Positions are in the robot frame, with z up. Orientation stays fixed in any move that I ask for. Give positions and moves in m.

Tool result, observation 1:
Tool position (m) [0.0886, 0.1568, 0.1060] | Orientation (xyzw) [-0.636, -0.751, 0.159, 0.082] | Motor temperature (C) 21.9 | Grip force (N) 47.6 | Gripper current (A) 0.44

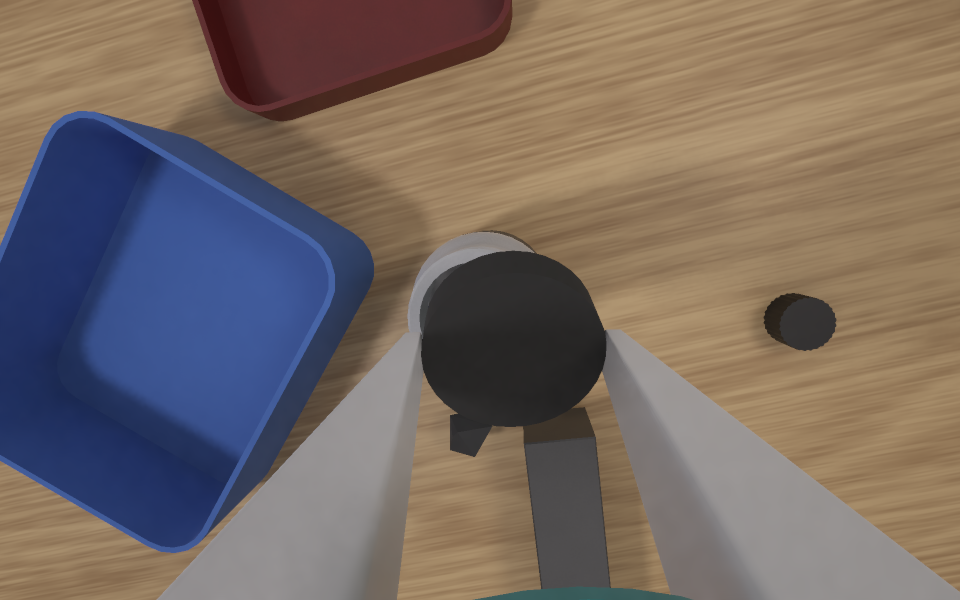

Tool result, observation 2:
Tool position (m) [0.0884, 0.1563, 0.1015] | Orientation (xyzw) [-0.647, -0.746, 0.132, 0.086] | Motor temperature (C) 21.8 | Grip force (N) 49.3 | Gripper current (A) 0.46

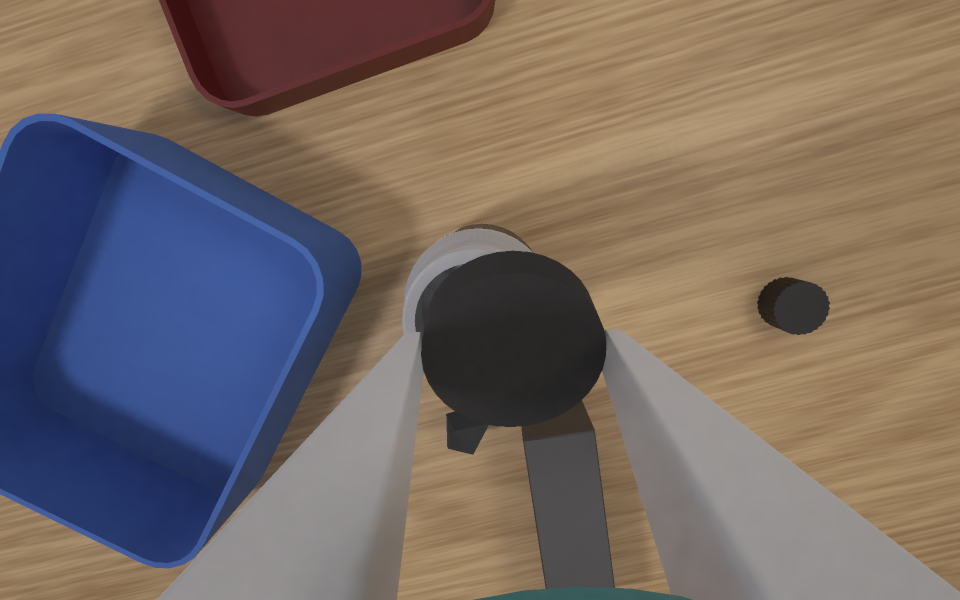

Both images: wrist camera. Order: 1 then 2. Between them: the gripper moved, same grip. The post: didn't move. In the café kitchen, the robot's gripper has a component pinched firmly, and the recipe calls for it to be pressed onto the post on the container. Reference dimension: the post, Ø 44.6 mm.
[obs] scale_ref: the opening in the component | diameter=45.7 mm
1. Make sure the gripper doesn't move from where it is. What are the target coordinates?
[0.0884, 0.1563, 0.1015]
